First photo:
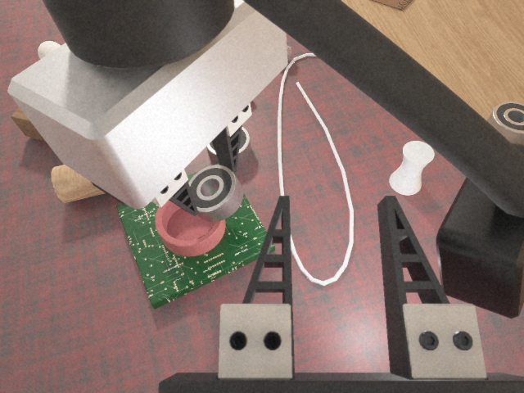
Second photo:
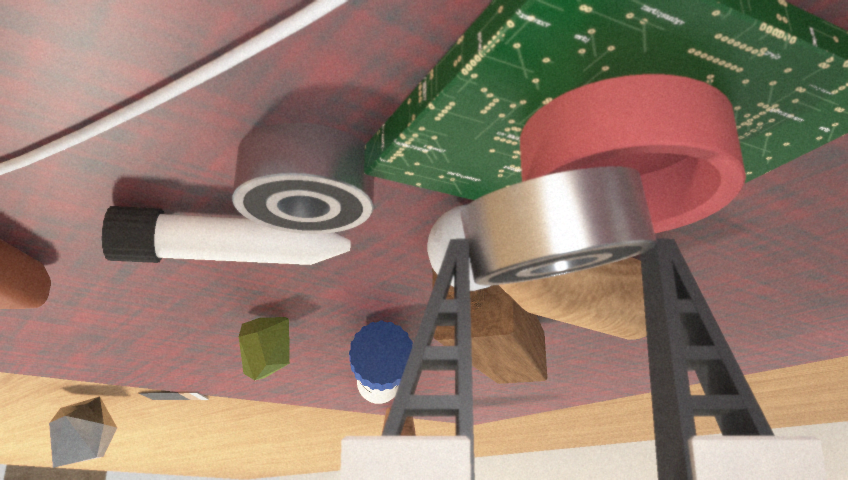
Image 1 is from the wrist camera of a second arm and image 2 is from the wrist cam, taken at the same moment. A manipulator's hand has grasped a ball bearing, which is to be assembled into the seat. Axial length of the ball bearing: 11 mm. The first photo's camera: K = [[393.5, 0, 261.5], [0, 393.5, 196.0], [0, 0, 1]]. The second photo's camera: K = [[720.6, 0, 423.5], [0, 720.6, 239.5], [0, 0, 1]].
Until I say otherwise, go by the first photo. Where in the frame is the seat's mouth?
(188, 215)
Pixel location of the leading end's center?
(218, 198)
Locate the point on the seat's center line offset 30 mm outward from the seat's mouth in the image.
(175, 182)
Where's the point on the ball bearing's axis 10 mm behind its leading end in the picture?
(210, 188)
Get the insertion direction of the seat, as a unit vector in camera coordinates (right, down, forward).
[0.05, 0.56, 0.83]
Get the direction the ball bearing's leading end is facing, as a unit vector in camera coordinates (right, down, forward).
[0.32, 0.50, 0.81]
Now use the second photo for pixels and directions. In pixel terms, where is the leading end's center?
(548, 196)
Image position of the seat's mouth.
(630, 197)
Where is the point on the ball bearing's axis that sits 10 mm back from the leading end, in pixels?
(562, 258)
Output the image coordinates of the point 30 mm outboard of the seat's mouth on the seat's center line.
(652, 373)
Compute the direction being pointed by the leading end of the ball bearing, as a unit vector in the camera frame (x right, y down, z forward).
[-0.19, -0.97, 0.18]
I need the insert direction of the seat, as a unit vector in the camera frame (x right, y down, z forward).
[0.00, -0.92, 0.38]
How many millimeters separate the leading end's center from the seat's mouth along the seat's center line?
4.0 mm
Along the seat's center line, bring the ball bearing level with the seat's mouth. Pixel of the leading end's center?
(546, 173)
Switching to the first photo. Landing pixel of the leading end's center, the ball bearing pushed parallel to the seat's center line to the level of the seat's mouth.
(219, 202)
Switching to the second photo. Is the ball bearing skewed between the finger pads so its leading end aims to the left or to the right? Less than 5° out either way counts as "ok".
left
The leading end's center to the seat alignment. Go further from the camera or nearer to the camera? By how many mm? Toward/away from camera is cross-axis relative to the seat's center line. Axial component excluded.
12.2 mm further
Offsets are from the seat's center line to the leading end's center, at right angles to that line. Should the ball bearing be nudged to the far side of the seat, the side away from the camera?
Yes
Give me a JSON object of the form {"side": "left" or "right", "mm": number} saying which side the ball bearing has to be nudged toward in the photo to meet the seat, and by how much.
{"side": "right", "mm": 12.9}
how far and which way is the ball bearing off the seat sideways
12.9 mm left
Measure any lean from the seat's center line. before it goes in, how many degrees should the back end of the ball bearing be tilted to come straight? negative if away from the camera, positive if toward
+14°
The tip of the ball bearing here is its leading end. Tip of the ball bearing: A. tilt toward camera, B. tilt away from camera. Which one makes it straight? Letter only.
B
